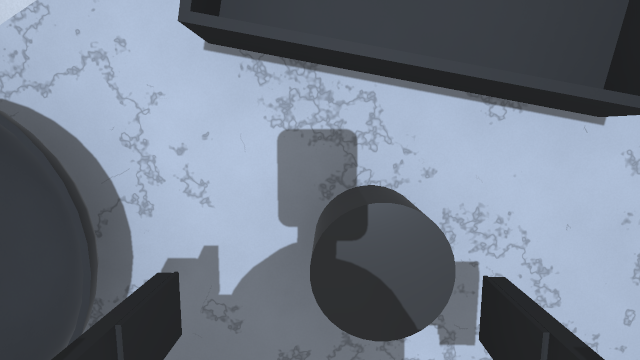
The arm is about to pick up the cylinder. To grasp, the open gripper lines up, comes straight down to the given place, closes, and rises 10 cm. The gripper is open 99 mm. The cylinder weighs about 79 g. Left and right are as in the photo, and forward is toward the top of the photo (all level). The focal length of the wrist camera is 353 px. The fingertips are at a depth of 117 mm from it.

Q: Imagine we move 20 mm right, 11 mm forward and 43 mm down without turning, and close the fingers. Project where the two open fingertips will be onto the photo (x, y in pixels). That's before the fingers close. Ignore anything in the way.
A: (264, 234) and (487, 236)

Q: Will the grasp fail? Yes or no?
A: No

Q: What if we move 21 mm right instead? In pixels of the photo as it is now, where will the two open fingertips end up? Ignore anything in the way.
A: (242, 304) and (544, 308)

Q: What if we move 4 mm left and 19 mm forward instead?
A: (167, 249) and (472, 252)

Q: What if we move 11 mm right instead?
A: (213, 303) and (514, 308)

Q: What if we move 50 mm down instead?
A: (224, 252) and (435, 254)

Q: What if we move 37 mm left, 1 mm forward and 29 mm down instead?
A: (121, 265) and (358, 268)

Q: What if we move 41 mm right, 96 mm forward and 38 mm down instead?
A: (308, 32) and (560, 31)

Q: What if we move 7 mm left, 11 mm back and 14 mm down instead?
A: (180, 313) and (445, 317)
